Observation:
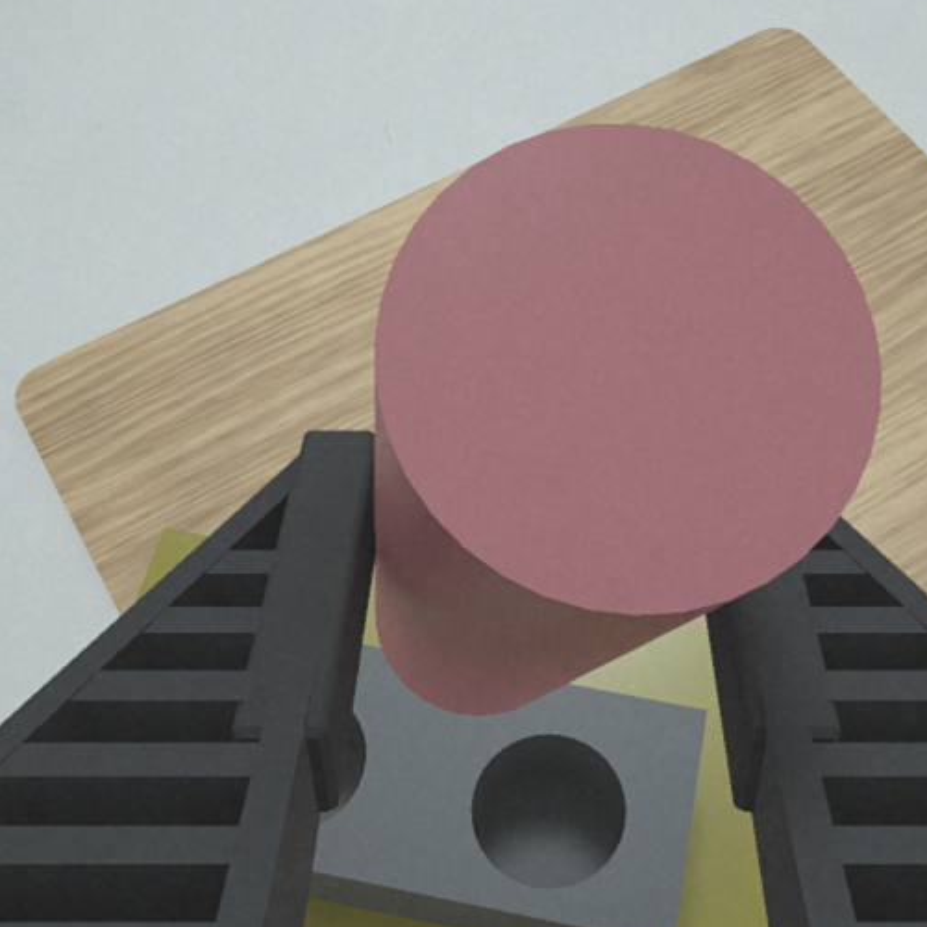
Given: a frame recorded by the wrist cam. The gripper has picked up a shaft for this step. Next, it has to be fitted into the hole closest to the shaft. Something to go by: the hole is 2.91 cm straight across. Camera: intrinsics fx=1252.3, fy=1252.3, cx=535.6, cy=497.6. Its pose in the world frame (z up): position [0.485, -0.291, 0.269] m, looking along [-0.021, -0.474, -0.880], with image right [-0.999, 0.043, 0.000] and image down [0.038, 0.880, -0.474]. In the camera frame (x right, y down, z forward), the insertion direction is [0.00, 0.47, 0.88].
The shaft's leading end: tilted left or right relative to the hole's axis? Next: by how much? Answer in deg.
left, 7 deg

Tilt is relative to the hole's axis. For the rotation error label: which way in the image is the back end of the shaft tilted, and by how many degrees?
Right, 7°

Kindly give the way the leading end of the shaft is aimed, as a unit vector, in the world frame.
[0.11, -0.27, -0.96]

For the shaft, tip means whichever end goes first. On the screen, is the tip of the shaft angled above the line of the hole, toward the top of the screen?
Yes

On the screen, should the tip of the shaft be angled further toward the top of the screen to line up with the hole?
No

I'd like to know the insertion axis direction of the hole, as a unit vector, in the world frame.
[0.00, 0.00, -1.00]

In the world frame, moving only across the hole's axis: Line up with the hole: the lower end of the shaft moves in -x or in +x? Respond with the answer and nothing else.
-x

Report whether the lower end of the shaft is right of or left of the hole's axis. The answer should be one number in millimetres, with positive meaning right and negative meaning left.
-9

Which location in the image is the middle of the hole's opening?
(548, 809)

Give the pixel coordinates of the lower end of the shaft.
(479, 610)

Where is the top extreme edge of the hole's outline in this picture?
(548, 734)

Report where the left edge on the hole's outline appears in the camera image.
(471, 809)

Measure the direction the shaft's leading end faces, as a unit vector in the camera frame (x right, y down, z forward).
[-0.12, 0.22, 0.97]

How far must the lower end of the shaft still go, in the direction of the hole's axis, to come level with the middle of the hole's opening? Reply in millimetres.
Hard to tell when looking along the axis: probably 85 to 110 mm. A side view would settle it.

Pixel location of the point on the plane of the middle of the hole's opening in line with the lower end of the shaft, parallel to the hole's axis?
(499, 808)

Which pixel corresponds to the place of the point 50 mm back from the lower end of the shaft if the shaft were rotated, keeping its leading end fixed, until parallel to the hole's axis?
(456, 381)
